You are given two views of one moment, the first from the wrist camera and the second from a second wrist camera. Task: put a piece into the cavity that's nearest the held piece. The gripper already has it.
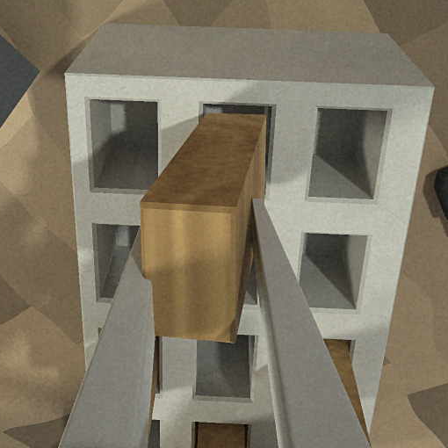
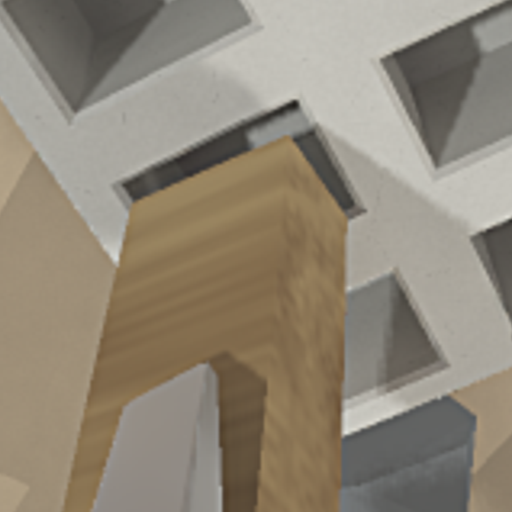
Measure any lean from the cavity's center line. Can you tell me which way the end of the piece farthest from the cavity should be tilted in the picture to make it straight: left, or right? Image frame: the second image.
Right
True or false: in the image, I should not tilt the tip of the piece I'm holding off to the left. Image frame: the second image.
False
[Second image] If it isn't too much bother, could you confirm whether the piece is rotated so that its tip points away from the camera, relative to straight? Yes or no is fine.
No
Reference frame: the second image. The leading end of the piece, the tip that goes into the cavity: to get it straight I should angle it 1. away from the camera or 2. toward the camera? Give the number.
1
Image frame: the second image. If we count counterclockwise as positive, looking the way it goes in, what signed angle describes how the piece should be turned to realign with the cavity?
-3°
